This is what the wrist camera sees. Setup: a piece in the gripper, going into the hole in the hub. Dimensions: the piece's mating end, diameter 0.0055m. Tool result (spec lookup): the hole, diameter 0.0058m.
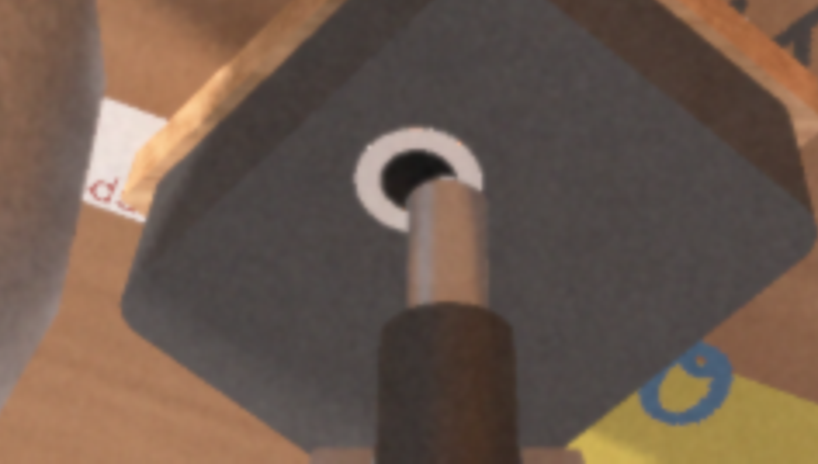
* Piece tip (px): (447, 193)
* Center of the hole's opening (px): (418, 181)
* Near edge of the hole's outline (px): (421, 148)
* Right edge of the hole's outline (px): (458, 184)
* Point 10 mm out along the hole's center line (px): (409, 278)
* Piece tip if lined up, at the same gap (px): (415, 221)
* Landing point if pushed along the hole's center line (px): (449, 153)
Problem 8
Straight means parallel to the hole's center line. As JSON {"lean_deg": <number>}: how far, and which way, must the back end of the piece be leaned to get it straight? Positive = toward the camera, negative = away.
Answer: {"lean_deg": 15.6}
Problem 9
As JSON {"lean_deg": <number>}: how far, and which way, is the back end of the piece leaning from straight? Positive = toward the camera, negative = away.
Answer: {"lean_deg": -15.6}
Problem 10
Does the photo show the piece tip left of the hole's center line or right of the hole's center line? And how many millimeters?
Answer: Right, 2.1 mm
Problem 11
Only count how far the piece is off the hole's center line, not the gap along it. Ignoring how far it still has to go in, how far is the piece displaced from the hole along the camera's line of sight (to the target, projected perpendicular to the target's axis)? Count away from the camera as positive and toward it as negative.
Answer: -2.6 mm
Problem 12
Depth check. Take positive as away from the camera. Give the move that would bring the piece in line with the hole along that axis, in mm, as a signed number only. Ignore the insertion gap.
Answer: +2.6
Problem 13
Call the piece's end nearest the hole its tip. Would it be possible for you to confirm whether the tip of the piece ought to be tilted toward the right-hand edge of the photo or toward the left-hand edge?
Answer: It ought to be tilted toward the right-hand edge.
